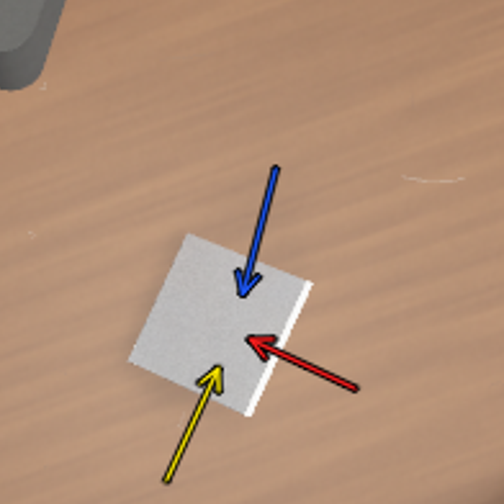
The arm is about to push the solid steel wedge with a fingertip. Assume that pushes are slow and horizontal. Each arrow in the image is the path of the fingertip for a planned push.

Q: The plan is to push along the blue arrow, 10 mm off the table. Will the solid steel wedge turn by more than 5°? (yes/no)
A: no
